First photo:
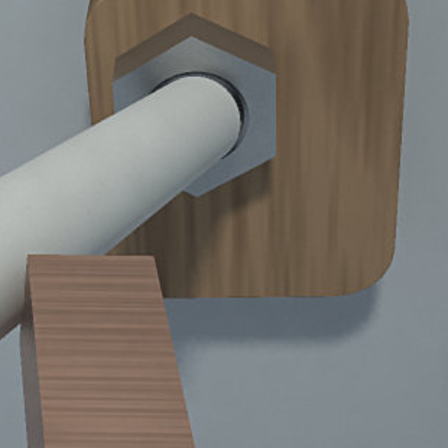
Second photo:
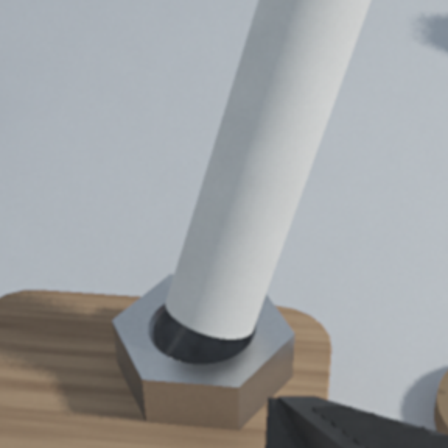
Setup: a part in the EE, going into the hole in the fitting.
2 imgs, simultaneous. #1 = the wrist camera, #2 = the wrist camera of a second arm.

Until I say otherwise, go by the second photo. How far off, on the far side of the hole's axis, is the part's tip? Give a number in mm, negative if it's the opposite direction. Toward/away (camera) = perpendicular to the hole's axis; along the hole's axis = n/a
0
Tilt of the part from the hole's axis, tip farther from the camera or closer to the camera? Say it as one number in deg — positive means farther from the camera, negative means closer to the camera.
-14
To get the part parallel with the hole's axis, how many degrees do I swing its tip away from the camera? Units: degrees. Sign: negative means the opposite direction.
14
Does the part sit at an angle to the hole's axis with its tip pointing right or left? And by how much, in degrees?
left, 18°
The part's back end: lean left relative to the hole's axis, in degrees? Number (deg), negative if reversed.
-18
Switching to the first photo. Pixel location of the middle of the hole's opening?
[194, 119]
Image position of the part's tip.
[195, 120]
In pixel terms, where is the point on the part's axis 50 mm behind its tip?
[92, 190]
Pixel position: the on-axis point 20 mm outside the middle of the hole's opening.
[194, 174]
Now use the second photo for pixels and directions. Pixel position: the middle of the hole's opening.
[202, 326]
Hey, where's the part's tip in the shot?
[209, 314]
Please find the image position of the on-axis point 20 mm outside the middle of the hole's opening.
[198, 237]
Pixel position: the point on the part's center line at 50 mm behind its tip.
[302, 34]
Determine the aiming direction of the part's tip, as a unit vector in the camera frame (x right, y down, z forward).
[-0.26, 0.84, 0.47]
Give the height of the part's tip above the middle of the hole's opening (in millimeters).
3 mm
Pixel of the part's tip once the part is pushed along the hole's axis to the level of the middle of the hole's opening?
[210, 328]
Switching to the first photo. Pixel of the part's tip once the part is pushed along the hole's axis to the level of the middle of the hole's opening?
[195, 112]
